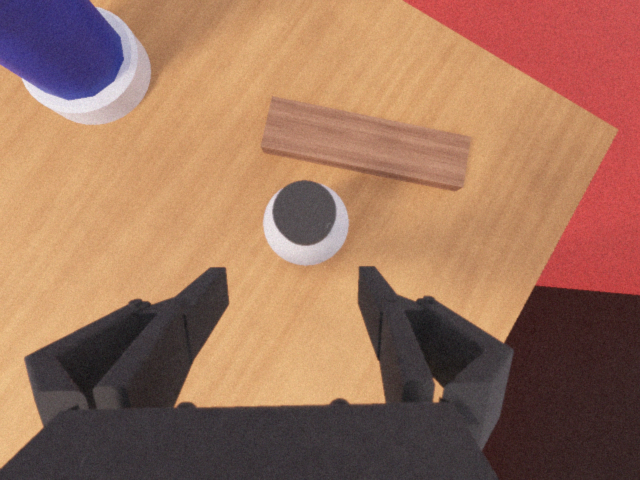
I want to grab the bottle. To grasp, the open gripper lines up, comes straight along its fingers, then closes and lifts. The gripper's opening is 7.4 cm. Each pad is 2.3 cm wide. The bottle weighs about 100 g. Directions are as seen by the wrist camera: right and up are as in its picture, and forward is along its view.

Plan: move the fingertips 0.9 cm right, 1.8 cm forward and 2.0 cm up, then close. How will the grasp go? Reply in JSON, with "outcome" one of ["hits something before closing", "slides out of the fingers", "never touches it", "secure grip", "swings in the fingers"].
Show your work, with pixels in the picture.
Open fingertips: (251, 249) and (367, 248)
Their height above the table: 4.6 cm
Way in: clear.
The fingers overlap it by 3.6 cm from their tips.
Width at the pads: 4.5 cm
Once gripped, the pads press on it about 5° from head-on.
Weight: about 100 g
Center of mass: (307, 229)
The pads can hold that.
Answer: {"outcome": "secure grip"}
